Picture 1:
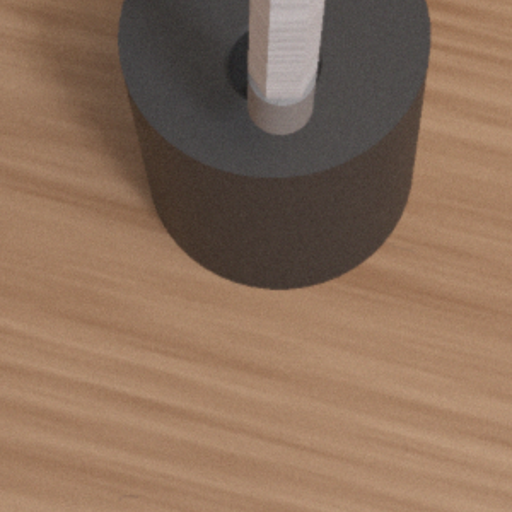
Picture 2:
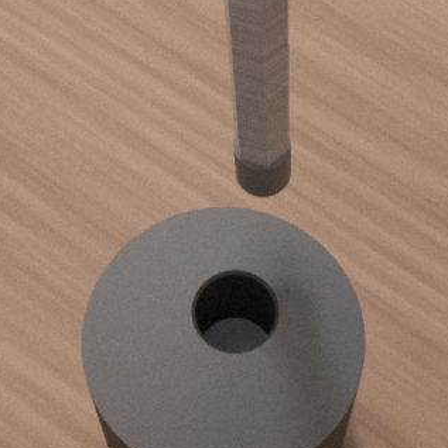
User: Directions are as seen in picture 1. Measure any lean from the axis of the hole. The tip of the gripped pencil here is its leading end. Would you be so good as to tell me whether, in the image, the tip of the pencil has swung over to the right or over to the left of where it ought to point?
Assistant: It has swung 2.5° over to the left.
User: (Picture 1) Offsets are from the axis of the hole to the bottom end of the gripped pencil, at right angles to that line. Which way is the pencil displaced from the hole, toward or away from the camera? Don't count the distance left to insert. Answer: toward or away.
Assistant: toward
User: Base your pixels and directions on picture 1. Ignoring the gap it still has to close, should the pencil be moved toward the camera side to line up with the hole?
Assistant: No
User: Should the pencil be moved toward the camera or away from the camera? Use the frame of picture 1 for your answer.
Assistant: away from the camera
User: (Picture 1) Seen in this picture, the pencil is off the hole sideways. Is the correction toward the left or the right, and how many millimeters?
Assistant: Toward the left, 1 mm
